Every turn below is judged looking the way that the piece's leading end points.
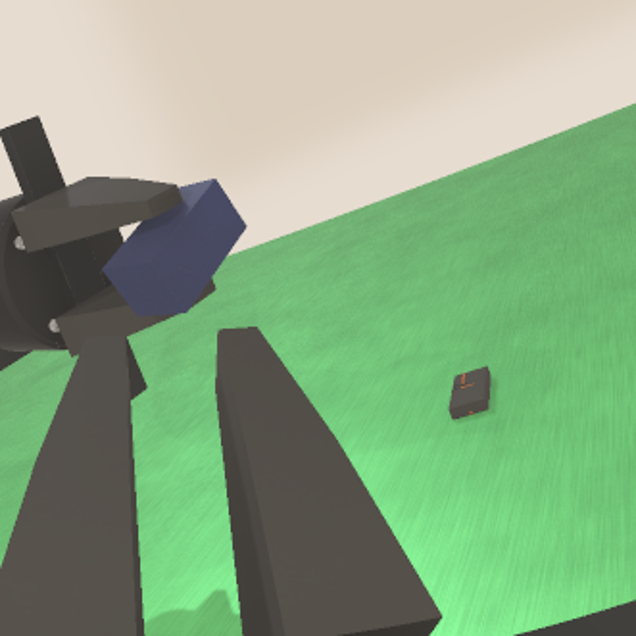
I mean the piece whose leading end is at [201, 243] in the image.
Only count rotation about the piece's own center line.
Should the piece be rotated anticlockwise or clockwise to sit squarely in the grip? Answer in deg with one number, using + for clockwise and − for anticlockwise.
-18
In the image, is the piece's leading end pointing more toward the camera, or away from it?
Toward
